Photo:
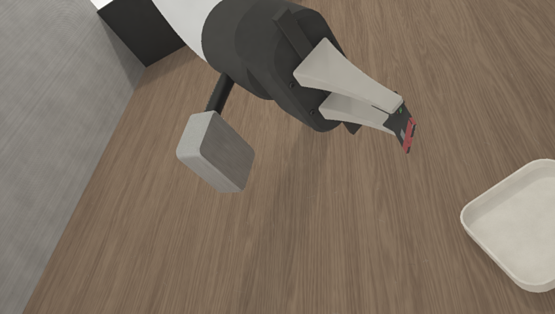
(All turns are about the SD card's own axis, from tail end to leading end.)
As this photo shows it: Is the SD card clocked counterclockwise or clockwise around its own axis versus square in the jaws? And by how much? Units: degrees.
28.2° clockwise
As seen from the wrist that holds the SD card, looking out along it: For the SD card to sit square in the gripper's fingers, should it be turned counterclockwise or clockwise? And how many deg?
28.2° clockwise
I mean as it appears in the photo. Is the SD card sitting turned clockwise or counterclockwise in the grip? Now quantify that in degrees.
28.2° clockwise
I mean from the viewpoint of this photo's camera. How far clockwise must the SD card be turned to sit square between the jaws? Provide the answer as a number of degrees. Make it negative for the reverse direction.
-28.2
